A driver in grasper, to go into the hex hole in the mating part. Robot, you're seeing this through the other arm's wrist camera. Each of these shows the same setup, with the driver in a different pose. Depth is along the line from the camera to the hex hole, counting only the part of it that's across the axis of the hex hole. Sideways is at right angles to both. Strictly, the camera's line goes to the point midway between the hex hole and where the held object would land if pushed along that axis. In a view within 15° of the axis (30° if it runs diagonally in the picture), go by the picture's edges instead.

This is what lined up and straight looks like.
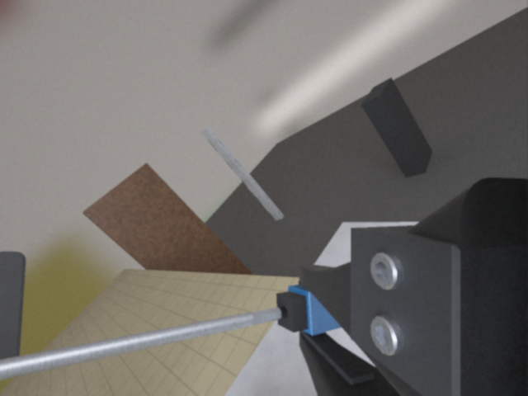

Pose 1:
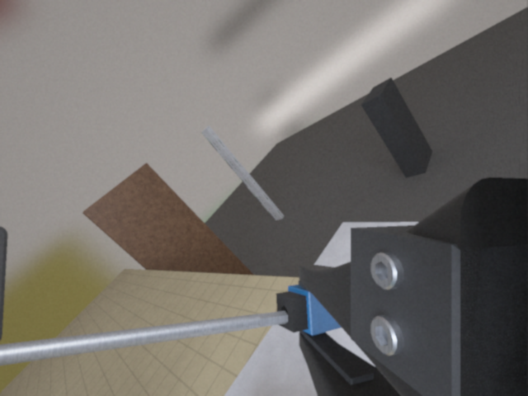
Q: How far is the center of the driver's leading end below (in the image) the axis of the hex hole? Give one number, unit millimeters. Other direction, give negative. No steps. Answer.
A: 1.5
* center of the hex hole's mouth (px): (284, 312)
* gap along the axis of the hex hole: 0.5 mm

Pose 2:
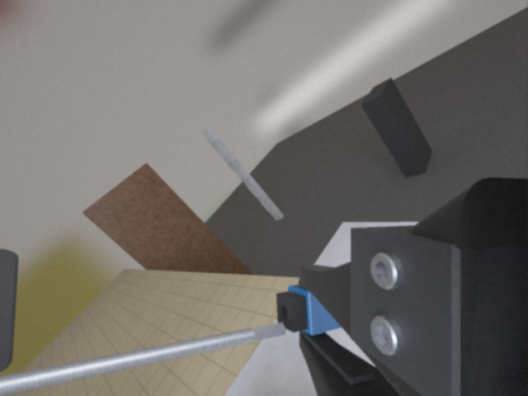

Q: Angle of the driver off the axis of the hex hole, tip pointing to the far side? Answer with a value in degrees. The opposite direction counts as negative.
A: -5

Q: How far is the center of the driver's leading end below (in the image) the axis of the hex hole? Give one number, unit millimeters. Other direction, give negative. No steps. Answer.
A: 4.6
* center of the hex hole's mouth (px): (284, 312)
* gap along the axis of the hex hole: 3.1 mm

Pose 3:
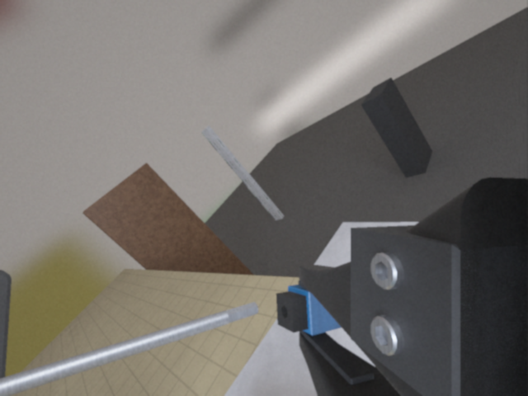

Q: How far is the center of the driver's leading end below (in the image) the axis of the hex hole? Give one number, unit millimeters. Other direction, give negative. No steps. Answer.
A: -2.8
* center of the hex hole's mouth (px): (284, 312)
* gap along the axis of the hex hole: 8.8 mm

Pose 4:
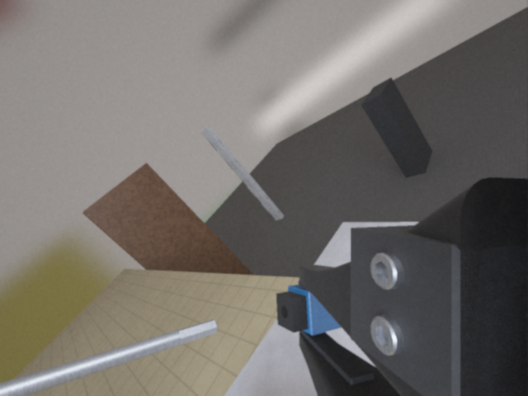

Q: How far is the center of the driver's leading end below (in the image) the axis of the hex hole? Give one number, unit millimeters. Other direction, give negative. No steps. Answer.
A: -0.1
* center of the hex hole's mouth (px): (284, 312)
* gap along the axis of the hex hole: 23.4 mm

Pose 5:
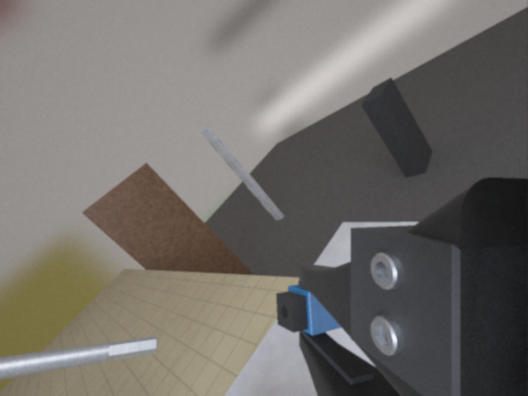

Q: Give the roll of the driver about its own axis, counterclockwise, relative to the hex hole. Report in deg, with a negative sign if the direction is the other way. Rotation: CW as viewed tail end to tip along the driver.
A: 24

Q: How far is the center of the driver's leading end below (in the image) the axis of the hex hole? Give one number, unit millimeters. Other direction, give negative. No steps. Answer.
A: 1.4
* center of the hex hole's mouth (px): (284, 312)
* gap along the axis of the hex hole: 39.3 mm

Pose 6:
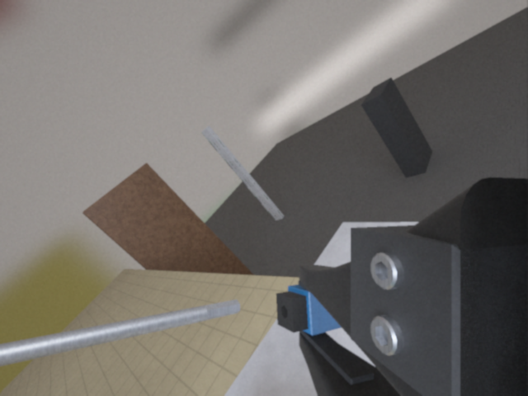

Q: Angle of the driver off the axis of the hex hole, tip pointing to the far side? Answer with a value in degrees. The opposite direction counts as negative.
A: 5

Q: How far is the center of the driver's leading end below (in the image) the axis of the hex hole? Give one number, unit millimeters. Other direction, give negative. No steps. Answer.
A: -4.1
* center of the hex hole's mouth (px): (284, 312)
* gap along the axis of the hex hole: 17.0 mm

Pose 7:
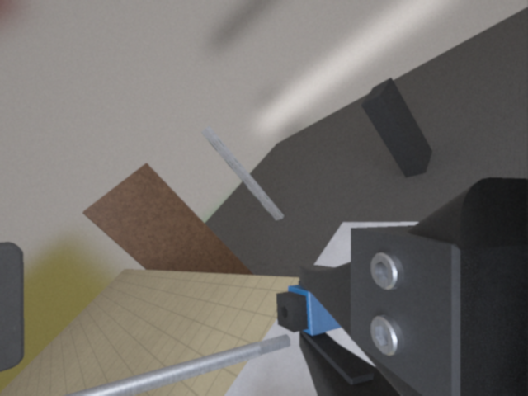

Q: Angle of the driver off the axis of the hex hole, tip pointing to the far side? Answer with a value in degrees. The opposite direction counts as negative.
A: -1

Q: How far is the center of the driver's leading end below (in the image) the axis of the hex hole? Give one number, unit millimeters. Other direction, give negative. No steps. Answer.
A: 8.0
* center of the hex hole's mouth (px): (284, 312)
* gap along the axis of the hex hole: 2.5 mm
